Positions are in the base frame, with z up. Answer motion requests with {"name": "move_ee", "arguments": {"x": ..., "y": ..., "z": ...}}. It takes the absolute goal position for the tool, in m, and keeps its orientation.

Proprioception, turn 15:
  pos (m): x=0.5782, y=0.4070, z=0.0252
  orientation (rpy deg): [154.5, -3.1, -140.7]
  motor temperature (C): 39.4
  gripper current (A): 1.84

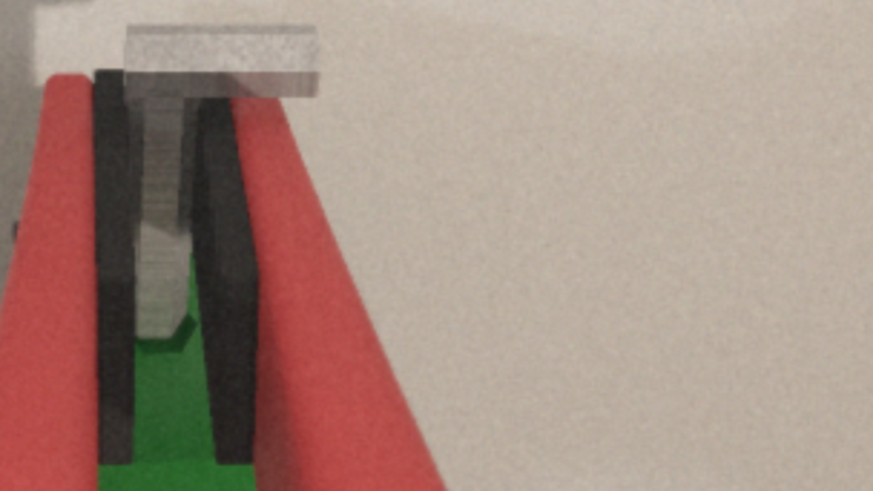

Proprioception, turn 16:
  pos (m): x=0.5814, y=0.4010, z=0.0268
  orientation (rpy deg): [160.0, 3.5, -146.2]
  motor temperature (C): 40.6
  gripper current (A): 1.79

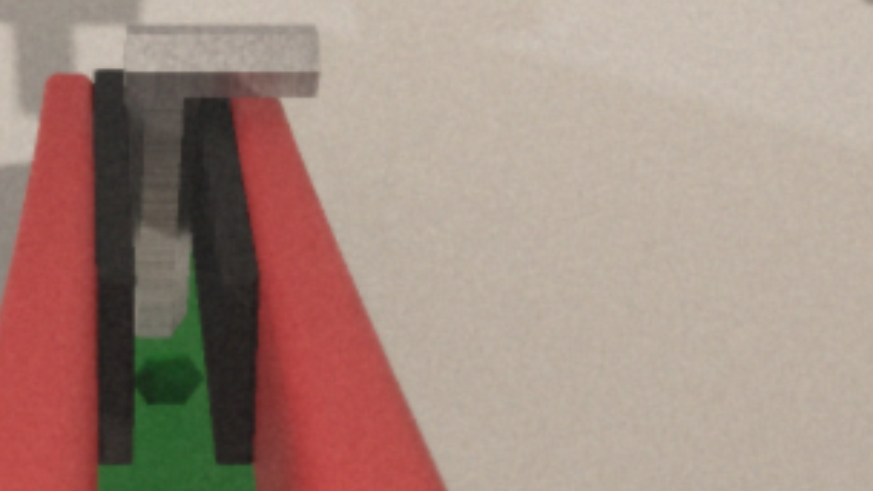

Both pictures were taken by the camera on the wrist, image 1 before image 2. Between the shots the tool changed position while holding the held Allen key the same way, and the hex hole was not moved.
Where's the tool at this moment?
x=0.5814, y=0.4010, z=0.0268

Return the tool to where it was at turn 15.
{"name": "move_ee", "arguments": {"x": 0.5782, "y": 0.4070, "z": 0.0252}}
